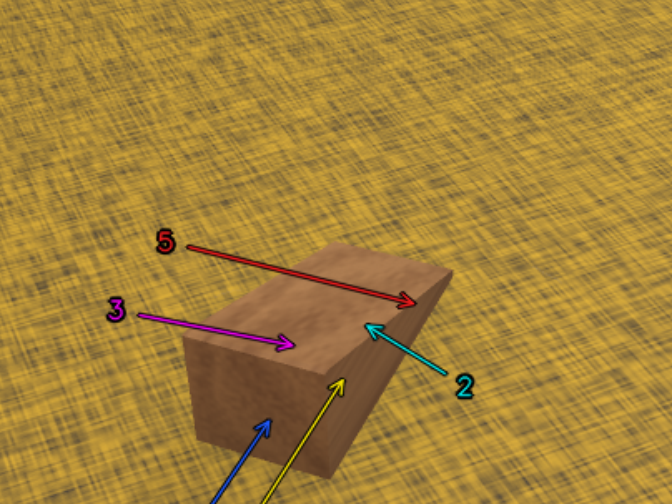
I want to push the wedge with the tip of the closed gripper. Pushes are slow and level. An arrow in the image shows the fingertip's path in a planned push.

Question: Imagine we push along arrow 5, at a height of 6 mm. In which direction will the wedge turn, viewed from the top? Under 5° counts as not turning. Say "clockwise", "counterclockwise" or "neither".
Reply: clockwise

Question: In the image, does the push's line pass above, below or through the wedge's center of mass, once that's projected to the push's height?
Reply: Above it

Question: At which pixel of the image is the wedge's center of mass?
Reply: [311, 347]

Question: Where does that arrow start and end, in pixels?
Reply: From [188, 246] to [413, 303]
